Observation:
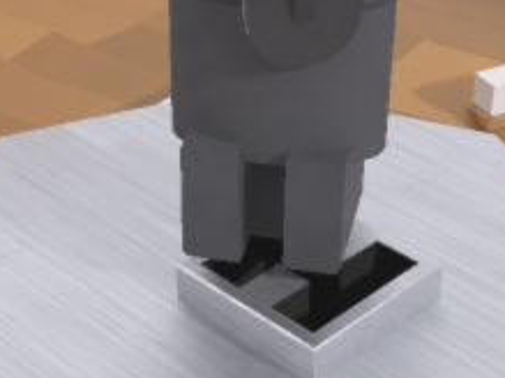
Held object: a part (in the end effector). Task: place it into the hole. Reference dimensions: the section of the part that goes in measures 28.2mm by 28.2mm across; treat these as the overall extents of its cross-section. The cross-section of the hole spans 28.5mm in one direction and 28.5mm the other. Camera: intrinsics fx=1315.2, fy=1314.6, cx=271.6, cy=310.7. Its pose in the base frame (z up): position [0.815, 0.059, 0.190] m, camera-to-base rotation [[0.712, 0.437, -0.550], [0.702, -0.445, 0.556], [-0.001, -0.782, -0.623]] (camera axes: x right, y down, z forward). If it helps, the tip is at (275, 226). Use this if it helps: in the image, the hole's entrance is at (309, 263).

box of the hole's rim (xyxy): [201, 208, 418, 325]
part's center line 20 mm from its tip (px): (278, 129)
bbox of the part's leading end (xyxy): [189, 185, 355, 272]
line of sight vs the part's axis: 59°
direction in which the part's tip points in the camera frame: [-0.02, 0.82, 0.57]
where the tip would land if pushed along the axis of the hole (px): (275, 243)
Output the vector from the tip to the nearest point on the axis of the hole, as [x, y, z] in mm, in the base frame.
[8.9, -0.1, 0.0]
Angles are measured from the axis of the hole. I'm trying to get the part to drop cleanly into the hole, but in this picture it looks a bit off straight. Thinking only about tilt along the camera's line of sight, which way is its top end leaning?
Away from the camera
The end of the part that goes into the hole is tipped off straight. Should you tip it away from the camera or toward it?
away
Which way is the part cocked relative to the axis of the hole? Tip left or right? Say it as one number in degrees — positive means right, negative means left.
-1
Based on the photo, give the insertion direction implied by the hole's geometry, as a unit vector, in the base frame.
[0.00, 0.00, -1.00]
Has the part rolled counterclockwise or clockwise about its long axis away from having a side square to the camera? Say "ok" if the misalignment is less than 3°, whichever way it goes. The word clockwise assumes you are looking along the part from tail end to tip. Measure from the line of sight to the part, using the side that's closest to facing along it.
clockwise
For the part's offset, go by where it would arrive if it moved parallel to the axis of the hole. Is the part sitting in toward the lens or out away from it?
out
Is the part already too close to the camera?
No
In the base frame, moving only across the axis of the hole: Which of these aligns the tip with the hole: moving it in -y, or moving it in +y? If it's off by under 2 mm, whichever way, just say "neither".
neither
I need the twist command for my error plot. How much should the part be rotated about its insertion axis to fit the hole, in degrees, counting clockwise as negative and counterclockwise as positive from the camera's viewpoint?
-33°
